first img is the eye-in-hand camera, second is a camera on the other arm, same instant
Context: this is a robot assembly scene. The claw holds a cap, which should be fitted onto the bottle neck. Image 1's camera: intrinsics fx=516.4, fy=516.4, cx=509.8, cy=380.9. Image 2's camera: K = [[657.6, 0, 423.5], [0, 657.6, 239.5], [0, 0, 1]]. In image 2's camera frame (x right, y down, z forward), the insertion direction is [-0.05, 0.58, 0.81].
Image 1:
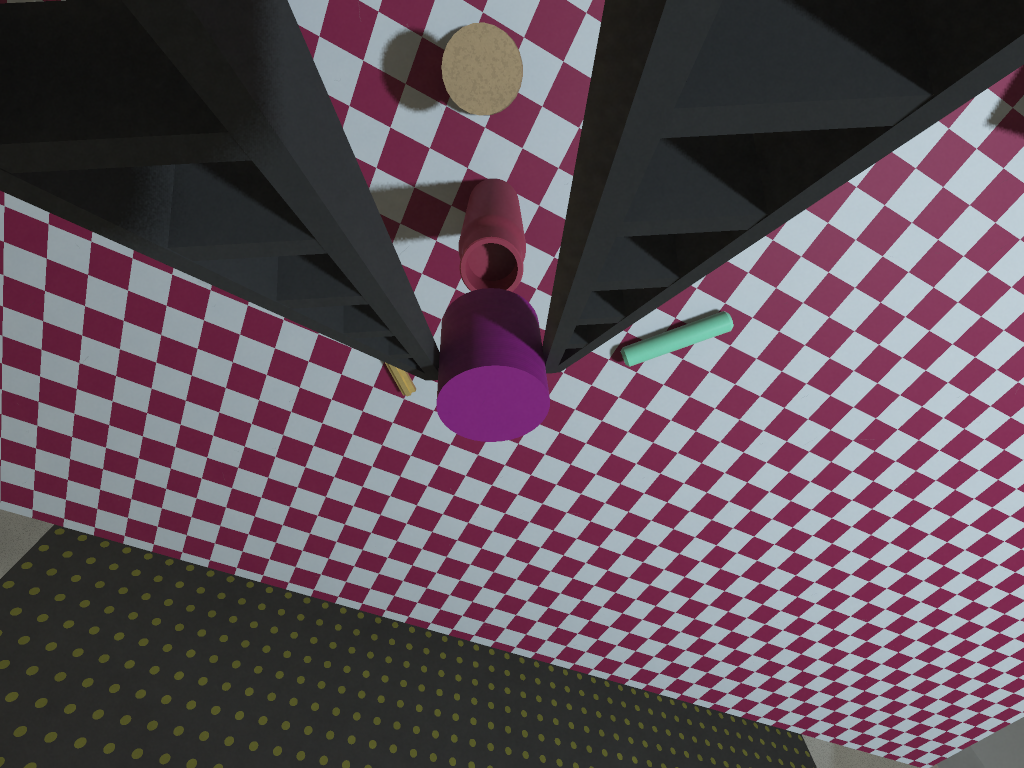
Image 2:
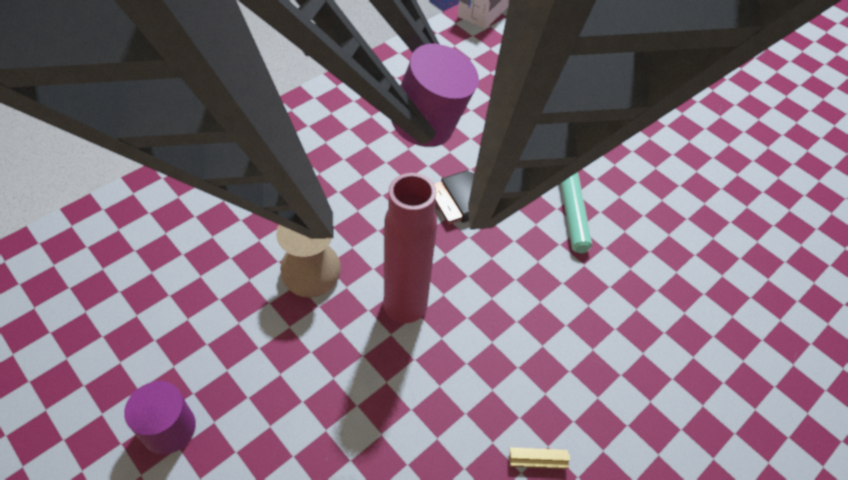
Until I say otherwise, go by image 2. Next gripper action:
Tilt the cap's rear end 15° left and 3° to the far side, pivoting on its leading end. Move the cap 1.9 mm left. Then guide it straight on.
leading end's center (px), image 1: x=490, y=327
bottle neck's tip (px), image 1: x=491, y=269
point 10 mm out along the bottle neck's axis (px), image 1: x=491, y=278
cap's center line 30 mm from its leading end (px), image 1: x=493, y=406
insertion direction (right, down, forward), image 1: [-0.02, -0.51, 0.86]
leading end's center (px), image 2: x=421, y=121
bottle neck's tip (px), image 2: x=412, y=190
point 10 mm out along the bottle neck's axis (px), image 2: x=413, y=176
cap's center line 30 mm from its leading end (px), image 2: x=445, y=70
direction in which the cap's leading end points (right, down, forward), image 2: [-0.30, 0.50, 0.81]
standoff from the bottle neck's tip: 46.1 mm
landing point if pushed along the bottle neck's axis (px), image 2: x=416, y=191
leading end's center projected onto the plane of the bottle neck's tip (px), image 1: x=492, y=274
